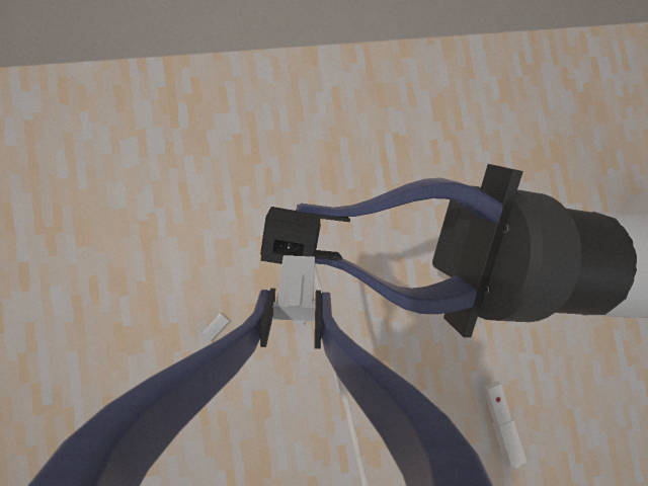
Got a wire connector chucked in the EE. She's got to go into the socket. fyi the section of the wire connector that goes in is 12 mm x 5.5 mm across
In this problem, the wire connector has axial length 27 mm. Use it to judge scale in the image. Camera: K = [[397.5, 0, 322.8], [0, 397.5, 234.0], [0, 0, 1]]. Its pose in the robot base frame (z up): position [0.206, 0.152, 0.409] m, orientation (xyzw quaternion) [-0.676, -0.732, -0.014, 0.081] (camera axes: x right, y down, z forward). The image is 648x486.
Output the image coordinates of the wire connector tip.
(299, 261)

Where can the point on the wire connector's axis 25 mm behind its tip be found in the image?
(294, 308)

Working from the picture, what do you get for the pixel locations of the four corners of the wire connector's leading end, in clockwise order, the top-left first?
(283, 254), (315, 256), (314, 267), (283, 266)

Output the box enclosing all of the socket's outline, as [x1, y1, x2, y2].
[272, 239, 304, 258]

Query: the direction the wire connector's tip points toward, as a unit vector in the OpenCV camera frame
[0.01, -0.56, 0.83]

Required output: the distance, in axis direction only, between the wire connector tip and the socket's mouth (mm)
12.3 mm

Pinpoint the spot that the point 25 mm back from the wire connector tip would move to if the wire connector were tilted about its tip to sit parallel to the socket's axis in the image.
(295, 287)

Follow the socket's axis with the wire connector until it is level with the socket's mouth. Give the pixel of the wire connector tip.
(300, 251)

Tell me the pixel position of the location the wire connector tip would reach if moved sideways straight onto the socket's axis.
(286, 258)

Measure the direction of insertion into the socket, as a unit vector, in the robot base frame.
[-0.36, 0.09, -0.93]

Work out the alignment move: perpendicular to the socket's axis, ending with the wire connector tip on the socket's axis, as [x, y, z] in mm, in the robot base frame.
[-0.7, -5.0, -0.2]

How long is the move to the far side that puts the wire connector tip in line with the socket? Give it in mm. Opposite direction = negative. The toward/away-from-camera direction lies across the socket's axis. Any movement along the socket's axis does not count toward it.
-0.2

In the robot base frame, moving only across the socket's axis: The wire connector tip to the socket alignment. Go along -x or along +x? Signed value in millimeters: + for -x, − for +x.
+0.7

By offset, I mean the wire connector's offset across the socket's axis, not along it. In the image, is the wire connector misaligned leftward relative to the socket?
No

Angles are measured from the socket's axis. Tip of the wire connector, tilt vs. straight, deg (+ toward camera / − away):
18°

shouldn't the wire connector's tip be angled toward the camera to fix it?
no

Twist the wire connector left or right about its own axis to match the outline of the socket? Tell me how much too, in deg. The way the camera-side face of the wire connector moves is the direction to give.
Right, 7°
